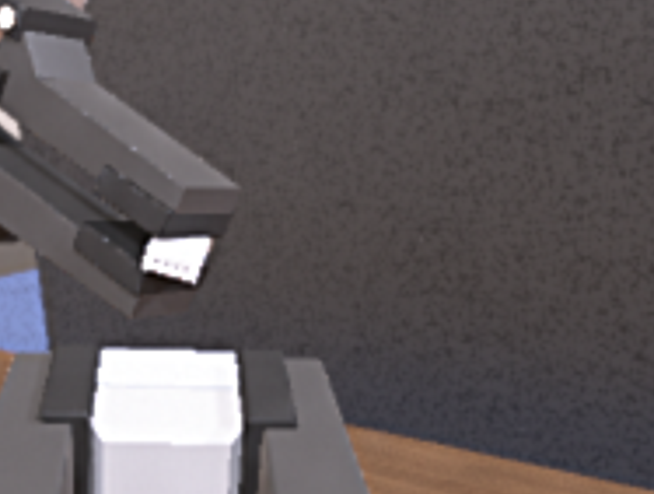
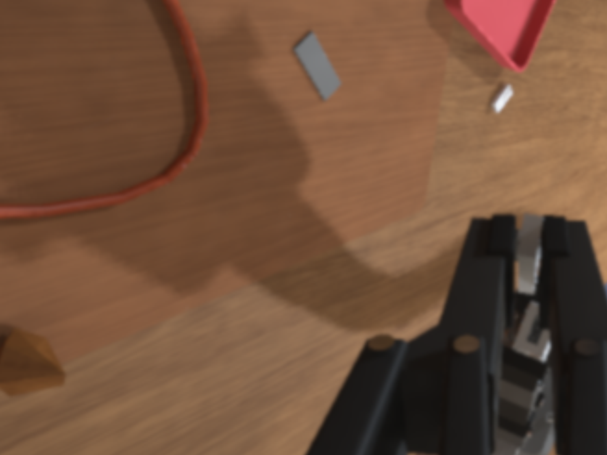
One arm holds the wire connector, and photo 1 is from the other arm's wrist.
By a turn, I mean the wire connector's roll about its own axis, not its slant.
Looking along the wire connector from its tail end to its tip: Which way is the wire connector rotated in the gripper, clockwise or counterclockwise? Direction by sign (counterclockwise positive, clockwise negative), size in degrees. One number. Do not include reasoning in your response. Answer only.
-7
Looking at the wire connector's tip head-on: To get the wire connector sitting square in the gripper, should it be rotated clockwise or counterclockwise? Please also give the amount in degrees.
7° clockwise
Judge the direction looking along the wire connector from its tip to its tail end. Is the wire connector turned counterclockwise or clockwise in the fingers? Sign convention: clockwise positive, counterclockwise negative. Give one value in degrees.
-7
